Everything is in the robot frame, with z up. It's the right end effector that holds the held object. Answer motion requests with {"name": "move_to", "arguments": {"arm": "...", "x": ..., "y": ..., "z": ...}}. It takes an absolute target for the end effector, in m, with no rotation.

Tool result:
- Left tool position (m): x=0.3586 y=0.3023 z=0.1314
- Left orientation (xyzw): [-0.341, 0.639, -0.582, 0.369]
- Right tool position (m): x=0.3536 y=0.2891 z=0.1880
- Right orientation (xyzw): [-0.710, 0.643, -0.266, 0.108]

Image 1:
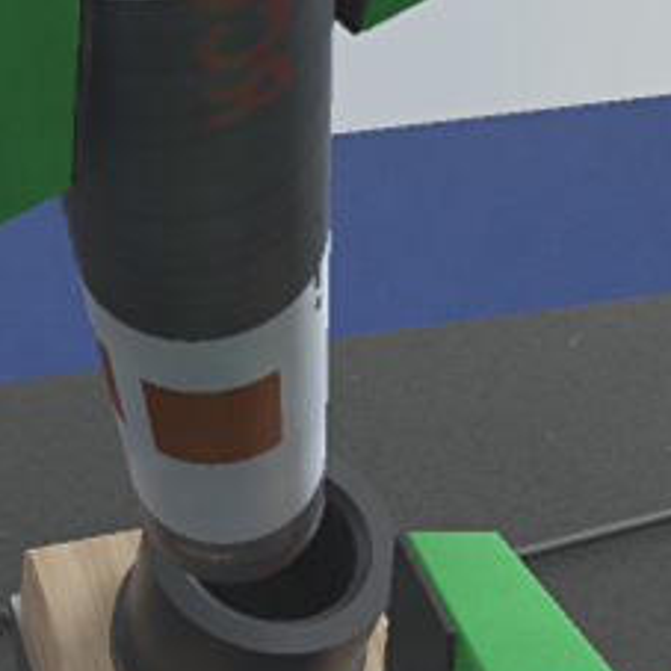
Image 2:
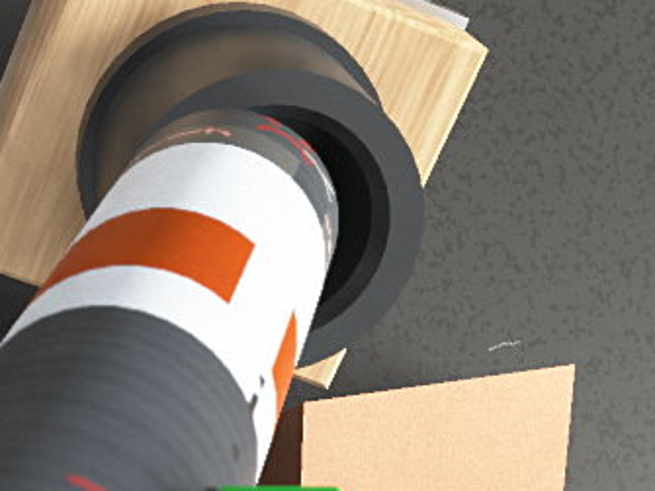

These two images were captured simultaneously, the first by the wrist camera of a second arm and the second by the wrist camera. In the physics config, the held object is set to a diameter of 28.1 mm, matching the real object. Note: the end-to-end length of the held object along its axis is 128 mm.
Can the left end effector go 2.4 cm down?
{"name": "move_to", "arguments": {"arm": "left", "x": 0.3586, "y": 0.3023, "z": 0.1074}}
